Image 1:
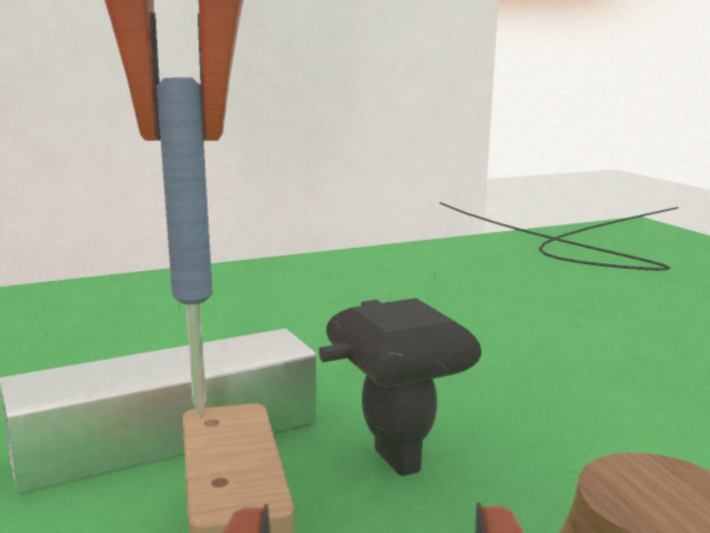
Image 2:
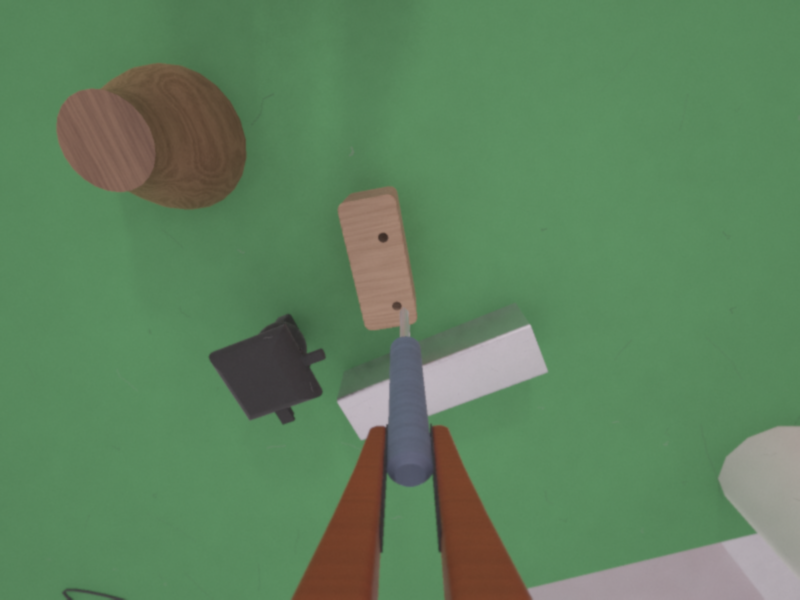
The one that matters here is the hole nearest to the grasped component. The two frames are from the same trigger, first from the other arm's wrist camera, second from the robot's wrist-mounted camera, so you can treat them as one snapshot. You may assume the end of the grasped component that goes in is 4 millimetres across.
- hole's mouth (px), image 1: (211, 422)
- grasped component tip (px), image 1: (200, 418)
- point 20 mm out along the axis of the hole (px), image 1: (209, 361)
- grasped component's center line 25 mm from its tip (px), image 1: (195, 340)
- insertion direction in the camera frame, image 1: [-0.01, 0.96, 0.29]
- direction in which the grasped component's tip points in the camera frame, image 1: [0.01, 0.96, 0.27]
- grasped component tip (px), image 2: (403, 307)
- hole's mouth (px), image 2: (396, 306)
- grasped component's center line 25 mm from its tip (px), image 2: (404, 332)
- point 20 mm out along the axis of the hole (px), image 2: (396, 324)
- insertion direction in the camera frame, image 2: [0.01, -0.38, 0.93]
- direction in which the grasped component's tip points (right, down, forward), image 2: [-0.01, -0.39, 0.92]
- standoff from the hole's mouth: 1.5 mm
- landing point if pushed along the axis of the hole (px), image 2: (403, 306)
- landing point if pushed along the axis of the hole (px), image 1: (200, 423)

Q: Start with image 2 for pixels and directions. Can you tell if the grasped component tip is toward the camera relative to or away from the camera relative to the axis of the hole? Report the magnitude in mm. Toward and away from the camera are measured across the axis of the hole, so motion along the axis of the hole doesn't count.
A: toward, 0.1 mm
